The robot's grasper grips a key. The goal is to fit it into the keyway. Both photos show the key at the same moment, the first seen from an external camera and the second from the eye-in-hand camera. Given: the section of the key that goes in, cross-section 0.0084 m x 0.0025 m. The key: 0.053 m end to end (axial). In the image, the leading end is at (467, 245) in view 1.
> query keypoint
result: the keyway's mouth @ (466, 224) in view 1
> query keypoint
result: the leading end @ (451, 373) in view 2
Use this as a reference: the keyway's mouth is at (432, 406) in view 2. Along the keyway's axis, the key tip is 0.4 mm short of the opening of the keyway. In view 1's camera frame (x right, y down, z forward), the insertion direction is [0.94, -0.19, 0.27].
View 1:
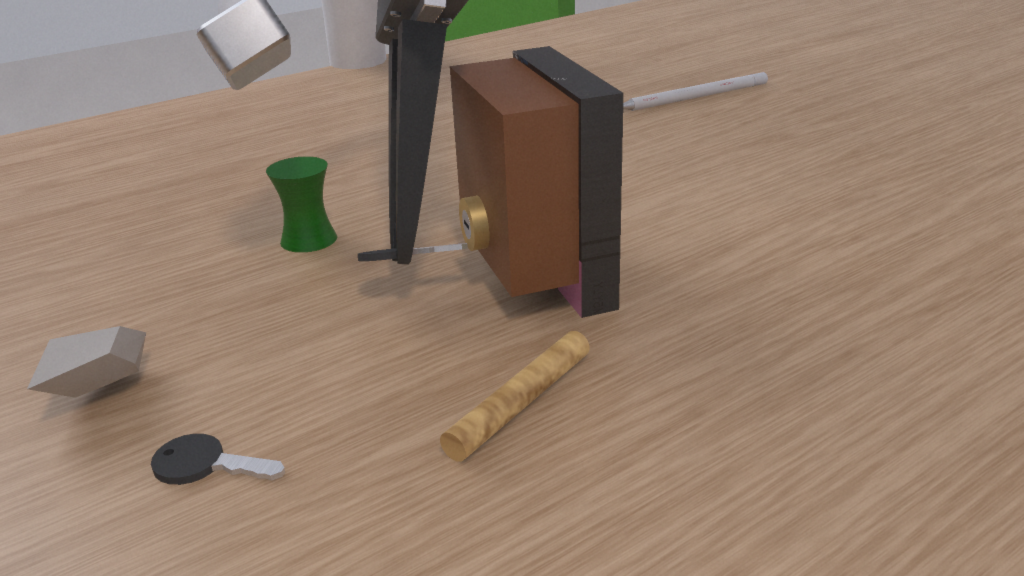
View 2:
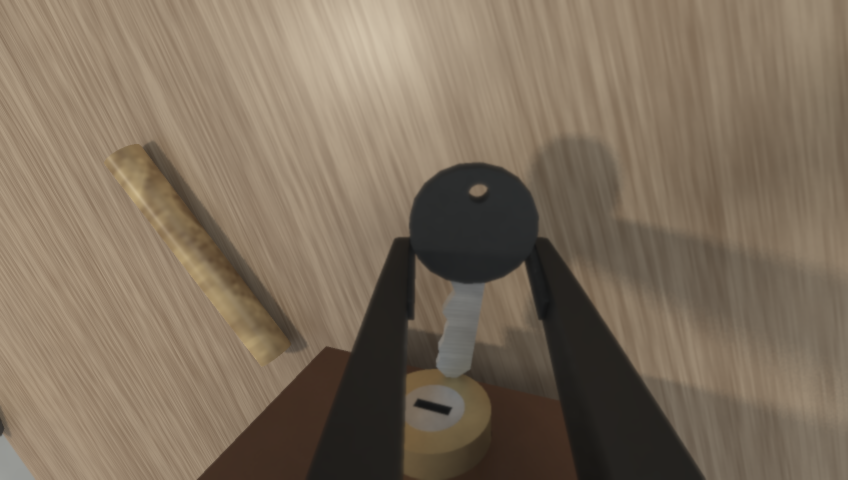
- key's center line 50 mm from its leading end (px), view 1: (364, 256)
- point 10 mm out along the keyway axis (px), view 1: (446, 228)
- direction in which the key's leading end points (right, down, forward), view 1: [0.98, -0.11, 0.13]
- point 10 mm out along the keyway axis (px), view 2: (430, 371)
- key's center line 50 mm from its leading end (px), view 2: (479, 182)
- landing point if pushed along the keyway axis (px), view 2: (451, 374)
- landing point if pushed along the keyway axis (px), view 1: (468, 245)
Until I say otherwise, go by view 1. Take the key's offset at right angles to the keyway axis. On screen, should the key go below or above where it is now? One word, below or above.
above
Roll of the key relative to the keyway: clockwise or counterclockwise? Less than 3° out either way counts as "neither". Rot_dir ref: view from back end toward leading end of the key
counterclockwise
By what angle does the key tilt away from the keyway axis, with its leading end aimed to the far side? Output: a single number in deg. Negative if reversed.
-8
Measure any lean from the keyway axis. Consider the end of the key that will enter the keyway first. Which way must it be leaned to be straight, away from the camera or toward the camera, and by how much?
Away from the camera, 8°
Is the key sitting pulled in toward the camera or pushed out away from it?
Pushed out away from the camera, 5.3 mm.
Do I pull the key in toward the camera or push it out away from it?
Pull it in toward the camera, 5.3 mm.
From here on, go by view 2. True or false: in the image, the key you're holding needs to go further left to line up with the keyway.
True
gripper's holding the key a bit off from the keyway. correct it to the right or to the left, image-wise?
to the left
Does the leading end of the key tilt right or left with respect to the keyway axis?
left
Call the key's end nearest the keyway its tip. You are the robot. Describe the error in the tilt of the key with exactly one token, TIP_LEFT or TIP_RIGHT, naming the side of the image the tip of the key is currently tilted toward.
TIP_LEFT
